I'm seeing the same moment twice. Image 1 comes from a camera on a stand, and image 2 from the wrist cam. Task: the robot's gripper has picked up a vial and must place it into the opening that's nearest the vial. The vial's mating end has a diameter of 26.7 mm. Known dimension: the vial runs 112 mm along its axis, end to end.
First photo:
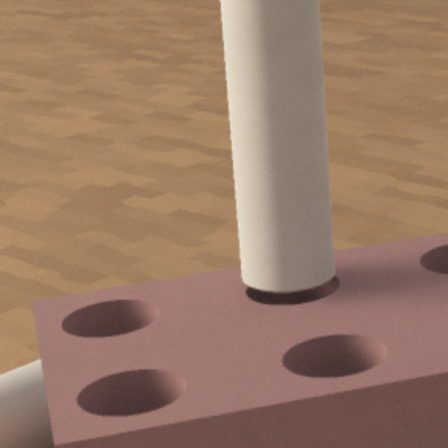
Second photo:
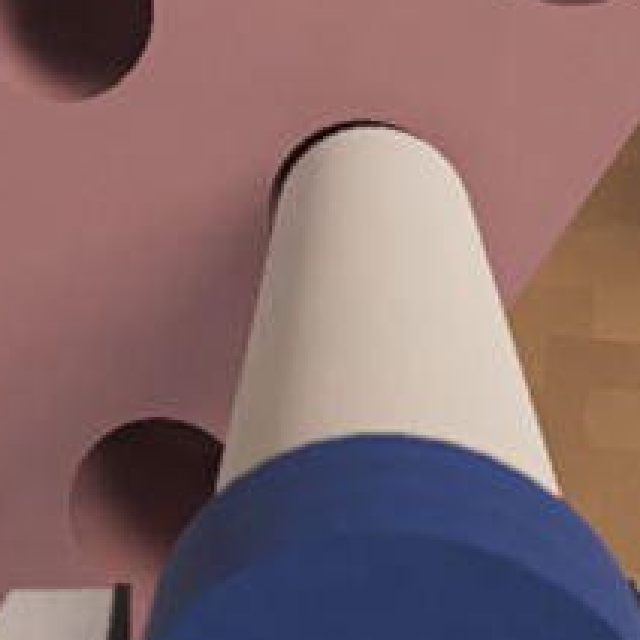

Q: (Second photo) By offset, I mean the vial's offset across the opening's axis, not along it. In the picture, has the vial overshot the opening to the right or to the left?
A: It has overshot to the right.
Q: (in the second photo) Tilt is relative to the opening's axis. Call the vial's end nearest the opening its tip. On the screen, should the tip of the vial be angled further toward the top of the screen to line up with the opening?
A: No
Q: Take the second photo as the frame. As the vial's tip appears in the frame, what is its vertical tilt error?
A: Tip tilted up
